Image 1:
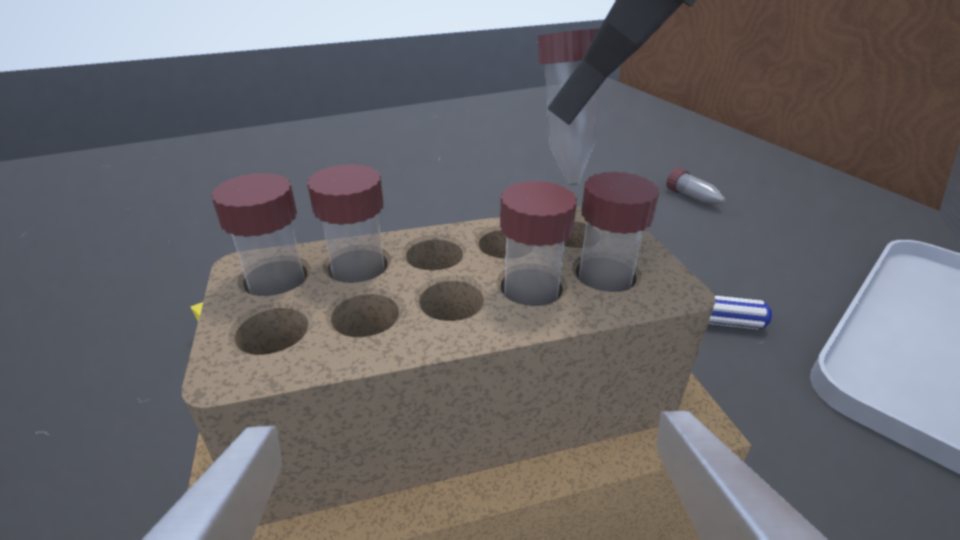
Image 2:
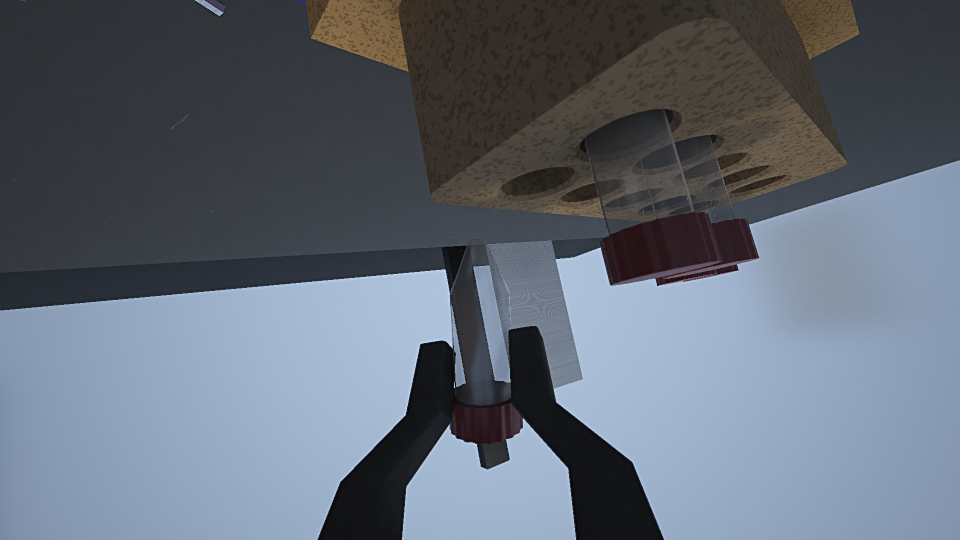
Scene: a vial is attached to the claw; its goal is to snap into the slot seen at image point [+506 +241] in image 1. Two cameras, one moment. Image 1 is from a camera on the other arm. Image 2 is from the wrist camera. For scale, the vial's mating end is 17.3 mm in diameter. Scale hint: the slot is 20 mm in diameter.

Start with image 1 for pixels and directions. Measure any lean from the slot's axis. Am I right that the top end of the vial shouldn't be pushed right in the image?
No
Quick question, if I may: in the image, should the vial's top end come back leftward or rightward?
It should come back 8.1° rightward.
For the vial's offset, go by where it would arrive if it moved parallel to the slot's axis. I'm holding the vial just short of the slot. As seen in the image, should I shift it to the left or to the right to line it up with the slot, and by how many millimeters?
To the left, 23 mm
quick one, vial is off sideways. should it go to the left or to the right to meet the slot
to the left
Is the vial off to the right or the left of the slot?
It's off to the right.
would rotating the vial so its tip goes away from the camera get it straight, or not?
yes
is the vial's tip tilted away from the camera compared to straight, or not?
no
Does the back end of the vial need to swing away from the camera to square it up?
No
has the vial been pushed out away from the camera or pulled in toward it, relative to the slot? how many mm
pushed out away from the camera, 32 mm
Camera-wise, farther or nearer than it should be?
Farther
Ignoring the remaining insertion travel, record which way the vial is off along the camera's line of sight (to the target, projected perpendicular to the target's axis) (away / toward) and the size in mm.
Away, 32 mm
